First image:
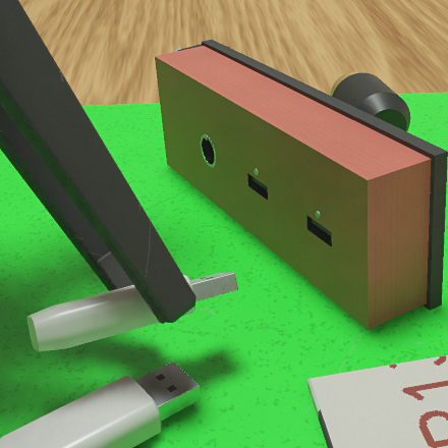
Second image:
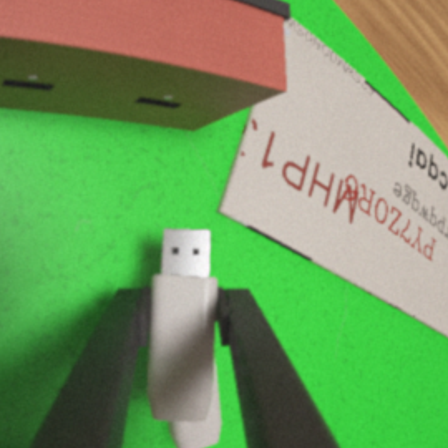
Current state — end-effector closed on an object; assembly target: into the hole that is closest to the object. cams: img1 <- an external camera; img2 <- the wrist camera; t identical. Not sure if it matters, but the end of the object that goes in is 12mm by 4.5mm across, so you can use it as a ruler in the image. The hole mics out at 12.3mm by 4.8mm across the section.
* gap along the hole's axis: 33.3 mm
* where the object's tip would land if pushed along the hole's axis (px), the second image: (187, 107)
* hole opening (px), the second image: (158, 102)
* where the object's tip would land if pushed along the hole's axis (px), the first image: (336, 241)

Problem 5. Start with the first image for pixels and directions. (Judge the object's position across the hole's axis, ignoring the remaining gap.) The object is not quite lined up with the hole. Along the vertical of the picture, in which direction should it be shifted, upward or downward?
Upward

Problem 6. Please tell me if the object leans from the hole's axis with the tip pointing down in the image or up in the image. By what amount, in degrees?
5° down

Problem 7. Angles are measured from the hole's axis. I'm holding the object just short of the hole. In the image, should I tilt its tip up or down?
Up

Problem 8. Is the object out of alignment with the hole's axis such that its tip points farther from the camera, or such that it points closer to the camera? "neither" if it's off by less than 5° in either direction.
neither

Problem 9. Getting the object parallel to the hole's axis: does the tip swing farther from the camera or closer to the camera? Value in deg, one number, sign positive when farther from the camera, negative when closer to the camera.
2
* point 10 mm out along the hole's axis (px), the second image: (157, 139)
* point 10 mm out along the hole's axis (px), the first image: (289, 241)
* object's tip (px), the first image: (228, 281)
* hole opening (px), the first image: (319, 230)

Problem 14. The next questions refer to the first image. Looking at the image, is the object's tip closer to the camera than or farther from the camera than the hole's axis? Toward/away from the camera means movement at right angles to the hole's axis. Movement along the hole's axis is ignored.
closer

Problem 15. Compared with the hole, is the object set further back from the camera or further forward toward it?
Further forward
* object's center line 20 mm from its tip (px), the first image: (153, 301)

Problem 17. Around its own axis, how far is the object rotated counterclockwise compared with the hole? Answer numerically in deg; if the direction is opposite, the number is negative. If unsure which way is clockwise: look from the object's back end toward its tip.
29

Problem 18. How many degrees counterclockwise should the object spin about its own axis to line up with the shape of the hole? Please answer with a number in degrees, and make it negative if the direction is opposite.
-29
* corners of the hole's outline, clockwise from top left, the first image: (306, 214), (331, 232), (331, 247), (307, 229)
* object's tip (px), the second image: (186, 230)

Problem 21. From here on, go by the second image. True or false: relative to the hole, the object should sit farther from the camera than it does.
False

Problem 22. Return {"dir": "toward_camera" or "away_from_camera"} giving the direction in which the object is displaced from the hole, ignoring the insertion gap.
{"dir": "away_from_camera"}
